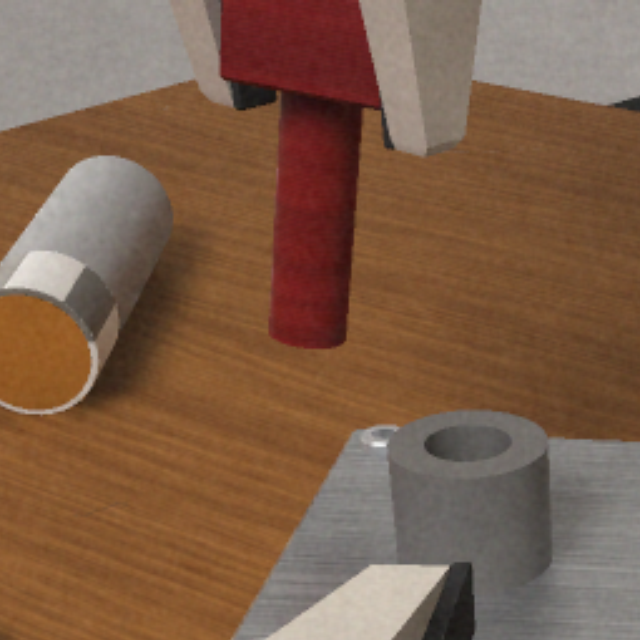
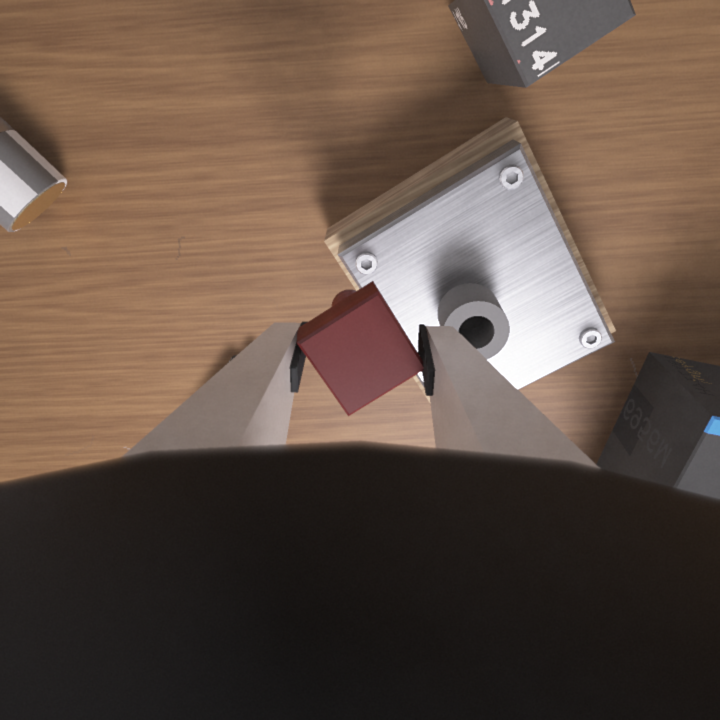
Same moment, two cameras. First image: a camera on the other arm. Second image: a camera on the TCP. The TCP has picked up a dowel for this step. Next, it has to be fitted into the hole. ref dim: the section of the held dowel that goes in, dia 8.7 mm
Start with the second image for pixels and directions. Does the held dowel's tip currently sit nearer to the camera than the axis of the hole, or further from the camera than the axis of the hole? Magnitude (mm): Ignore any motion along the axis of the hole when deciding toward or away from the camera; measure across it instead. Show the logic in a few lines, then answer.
The second image: tip at (349, 307), hole at (476, 332)
The first image: tip at (307, 335), hole at (467, 442)
Let g be the gap along the axis, d the offset away from the second image's camera, and s the offset to the right in the second image
s ≈ -29.2 mm
In the second image it looks -16.9 mm out along the axis: 0.43 g + 0.88 d + 0.2 s = -16.9
In the first image it looks 13.1 mm out along the axis: 0.91 g - 0.35 d - 0.23 s = 13.1
Solving: g = 1.8 mm, d = -13.5 mm
Final answer: nearer, 13.5 mm

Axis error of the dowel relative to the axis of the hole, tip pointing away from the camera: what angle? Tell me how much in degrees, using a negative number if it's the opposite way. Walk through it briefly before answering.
If it were straight, the dowel would be seen about 21° from end-on
It's seen about 13° from end-on
Its back end leans 21 - 13 = 8° nearer to the camera, so its tip points further from the camera
Final answer: +8

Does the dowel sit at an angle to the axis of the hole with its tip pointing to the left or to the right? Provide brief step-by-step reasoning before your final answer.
Tip at (349, 307)
30 mm back along its center line: (359, 342)
If it were straight, that would be at (344, 362)
The difference has a component of 18.4 px to the right
At about 5.14 px/mm, that's 18.4 / 5.14 = 3.6 mm
Its back end leans asin(3.6 / 30) = 7° that way, so its tip points to the left
Final answer: left

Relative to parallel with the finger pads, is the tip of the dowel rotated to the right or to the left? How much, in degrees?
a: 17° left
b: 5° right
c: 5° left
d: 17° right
c
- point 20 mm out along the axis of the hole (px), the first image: (455, 254)
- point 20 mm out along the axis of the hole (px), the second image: (491, 369)
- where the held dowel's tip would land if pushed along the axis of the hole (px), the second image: (349, 304)
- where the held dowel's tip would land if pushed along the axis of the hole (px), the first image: (309, 350)
